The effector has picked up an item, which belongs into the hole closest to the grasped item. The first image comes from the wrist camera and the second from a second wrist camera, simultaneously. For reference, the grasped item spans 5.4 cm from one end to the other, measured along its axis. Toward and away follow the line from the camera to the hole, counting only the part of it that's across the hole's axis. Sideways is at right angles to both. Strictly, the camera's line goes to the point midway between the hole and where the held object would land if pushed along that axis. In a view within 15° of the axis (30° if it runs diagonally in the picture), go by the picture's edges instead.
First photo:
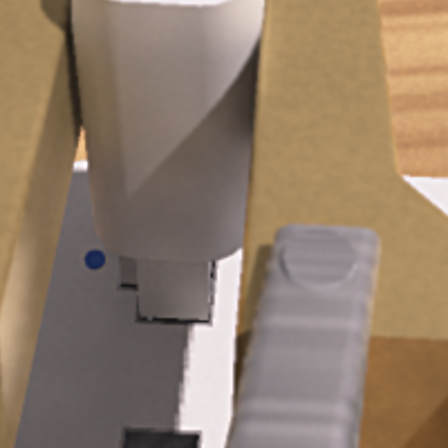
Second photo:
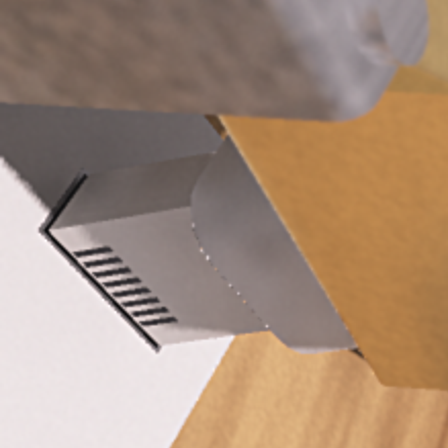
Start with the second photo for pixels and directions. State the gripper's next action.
It's lined up and straight, so guide it straight in.
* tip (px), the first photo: (180,263)
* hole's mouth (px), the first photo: (180,264)
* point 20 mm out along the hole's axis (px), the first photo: (175,160)
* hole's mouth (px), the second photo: (121,262)
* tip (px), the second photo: (122,262)
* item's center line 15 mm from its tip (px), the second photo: (277,237)
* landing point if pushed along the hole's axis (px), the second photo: (121,262)
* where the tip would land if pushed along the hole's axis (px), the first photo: (180,264)
